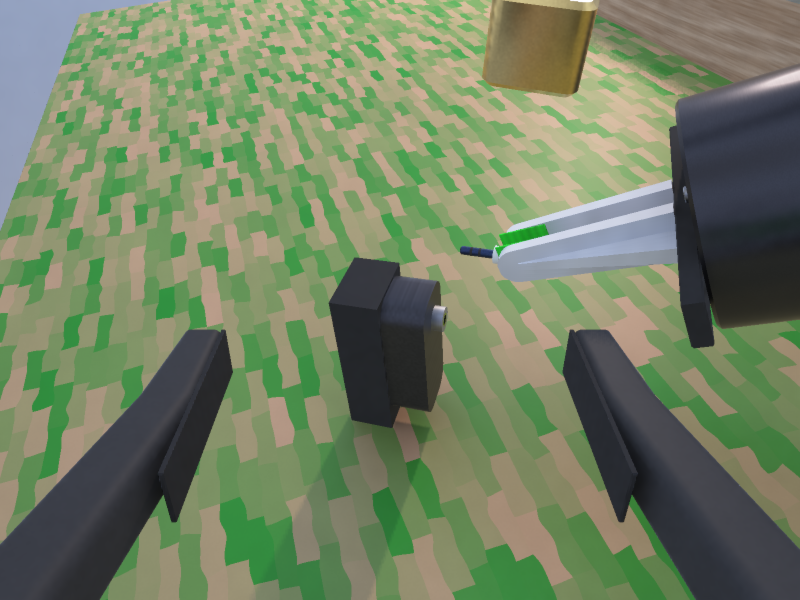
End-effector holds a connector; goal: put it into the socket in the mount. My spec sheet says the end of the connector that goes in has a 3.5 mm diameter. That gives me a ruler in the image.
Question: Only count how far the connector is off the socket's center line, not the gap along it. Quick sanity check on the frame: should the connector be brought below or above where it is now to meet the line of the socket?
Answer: Below
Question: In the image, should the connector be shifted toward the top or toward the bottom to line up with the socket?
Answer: Toward the bottom
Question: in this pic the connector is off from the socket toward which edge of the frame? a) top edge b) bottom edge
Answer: a
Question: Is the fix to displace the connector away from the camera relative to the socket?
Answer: No
